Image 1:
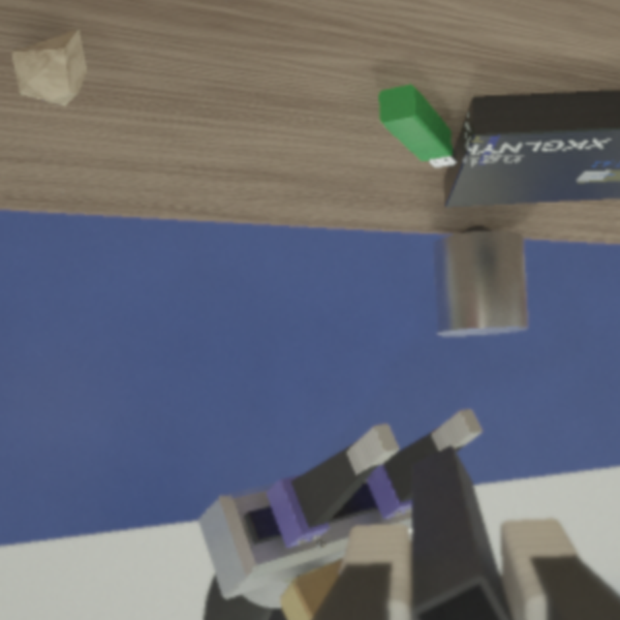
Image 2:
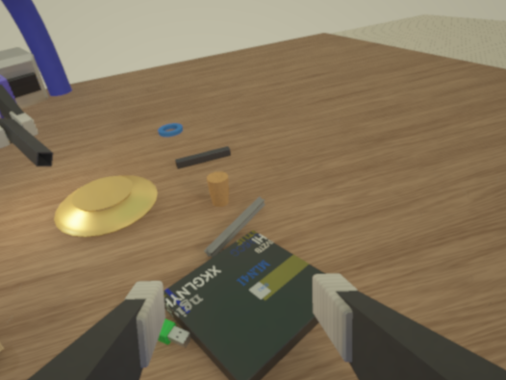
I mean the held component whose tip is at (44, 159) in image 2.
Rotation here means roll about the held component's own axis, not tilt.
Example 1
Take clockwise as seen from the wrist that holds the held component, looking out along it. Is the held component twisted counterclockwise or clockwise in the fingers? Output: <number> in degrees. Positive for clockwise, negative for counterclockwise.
-26
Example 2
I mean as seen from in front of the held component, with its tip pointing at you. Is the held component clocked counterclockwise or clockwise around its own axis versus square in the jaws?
clockwise
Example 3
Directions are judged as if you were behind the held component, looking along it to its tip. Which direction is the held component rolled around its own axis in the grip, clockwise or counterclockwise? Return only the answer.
counterclockwise
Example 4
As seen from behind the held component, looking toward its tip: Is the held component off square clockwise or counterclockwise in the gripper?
counterclockwise
